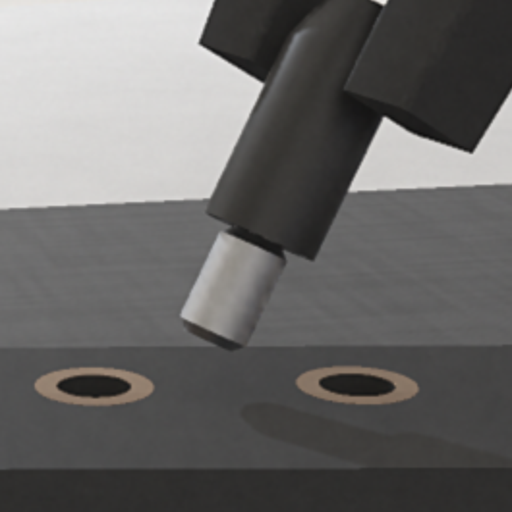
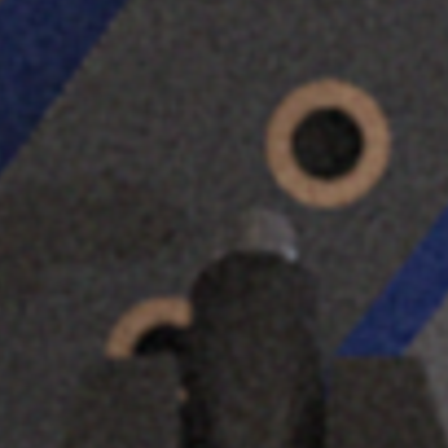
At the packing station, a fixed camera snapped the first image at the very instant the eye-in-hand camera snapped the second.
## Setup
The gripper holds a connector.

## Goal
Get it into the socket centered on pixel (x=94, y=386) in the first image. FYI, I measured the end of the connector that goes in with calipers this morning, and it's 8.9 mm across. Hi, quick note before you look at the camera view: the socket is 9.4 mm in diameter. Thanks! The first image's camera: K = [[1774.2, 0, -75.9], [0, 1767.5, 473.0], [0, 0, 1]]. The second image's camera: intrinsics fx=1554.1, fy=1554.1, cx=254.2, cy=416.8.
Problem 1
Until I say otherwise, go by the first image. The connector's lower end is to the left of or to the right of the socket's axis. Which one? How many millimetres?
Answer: right, 14 mm
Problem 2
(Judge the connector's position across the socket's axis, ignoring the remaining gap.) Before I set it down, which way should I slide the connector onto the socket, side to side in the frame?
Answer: Left
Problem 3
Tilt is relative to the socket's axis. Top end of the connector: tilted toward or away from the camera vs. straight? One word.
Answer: away
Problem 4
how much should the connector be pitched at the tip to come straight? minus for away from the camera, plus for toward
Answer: -15°
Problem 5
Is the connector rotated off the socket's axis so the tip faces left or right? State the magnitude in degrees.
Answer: left, 23°
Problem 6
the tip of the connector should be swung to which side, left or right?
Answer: right
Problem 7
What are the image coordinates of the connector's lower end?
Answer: (208, 340)
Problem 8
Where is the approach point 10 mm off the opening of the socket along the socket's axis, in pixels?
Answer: (95, 309)
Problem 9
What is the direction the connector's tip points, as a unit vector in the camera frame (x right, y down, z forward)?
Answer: [-0.41, 0.90, 0.16]
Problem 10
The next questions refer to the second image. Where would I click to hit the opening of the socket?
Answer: (327, 144)
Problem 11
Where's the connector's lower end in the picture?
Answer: (254, 233)
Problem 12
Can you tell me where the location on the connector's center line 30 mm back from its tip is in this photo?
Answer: (254, 394)
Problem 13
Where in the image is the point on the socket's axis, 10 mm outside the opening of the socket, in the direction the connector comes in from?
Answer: (341, 149)
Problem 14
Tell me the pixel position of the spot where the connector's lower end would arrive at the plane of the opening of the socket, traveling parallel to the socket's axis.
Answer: (248, 227)
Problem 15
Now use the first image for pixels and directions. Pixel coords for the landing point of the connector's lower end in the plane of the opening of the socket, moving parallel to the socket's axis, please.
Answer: (206, 389)
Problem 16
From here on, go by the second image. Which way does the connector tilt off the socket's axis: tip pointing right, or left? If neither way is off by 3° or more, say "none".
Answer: right
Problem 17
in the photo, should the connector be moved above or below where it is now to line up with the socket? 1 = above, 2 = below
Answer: 1
